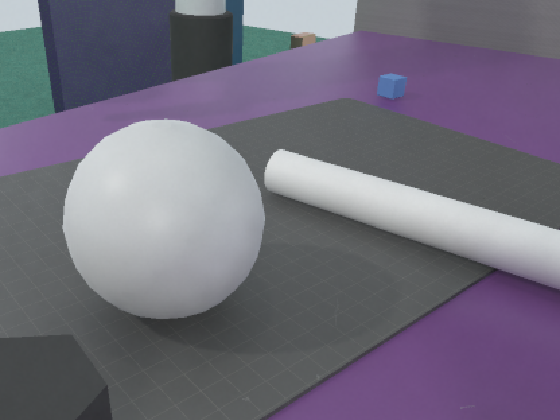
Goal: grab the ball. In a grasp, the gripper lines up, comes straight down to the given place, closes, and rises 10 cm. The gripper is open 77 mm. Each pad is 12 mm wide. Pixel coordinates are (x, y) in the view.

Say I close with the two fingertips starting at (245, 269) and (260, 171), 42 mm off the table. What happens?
It slips out as the fingers close.
